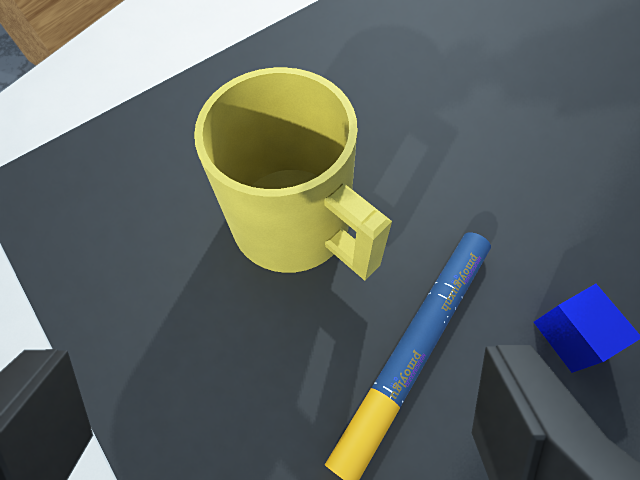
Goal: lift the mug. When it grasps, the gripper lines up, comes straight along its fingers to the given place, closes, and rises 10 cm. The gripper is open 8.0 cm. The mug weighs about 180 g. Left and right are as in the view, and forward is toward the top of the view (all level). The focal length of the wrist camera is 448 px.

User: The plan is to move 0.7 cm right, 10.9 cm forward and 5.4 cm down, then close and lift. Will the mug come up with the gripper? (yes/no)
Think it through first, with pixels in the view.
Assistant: Open fingertips: (223, 137) and (416, 133)
Their height above the table: 8.6 cm
Way in: a finger hits the mug at (205, 167).
Answer: no

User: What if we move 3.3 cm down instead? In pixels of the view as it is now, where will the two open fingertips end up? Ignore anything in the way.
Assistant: (143, 409) and (440, 407)

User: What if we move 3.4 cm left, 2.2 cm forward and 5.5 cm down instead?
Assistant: (77, 347) and (314, 344)
